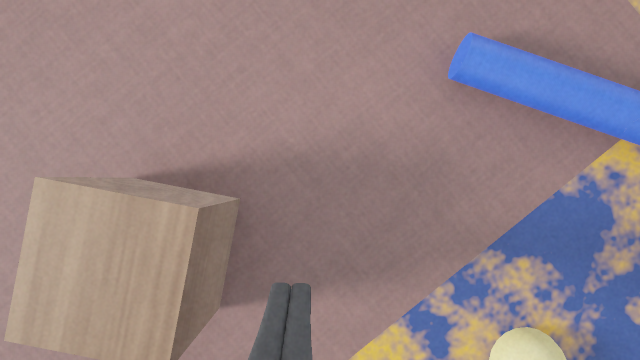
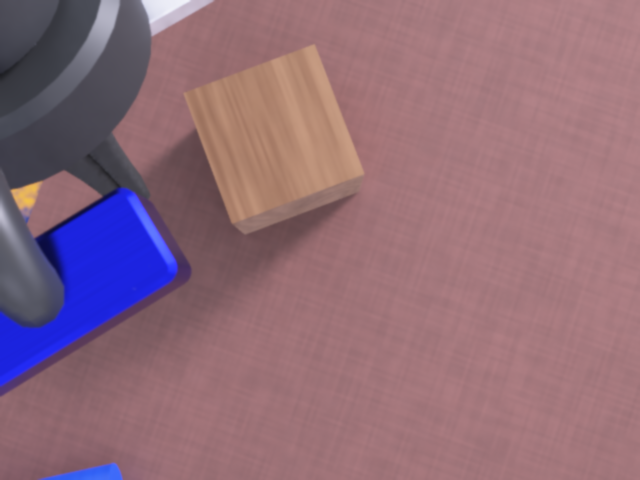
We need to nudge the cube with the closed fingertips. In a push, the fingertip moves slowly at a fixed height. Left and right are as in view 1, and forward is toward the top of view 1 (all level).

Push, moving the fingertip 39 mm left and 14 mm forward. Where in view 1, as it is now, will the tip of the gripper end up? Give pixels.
(180, 254)

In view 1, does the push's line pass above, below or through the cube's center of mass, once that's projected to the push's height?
Above it

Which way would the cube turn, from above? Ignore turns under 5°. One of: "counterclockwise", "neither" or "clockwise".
counterclockwise

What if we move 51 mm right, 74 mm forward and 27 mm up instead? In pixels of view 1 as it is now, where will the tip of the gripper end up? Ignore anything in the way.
(474, 52)

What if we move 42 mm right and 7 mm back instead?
(412, 317)
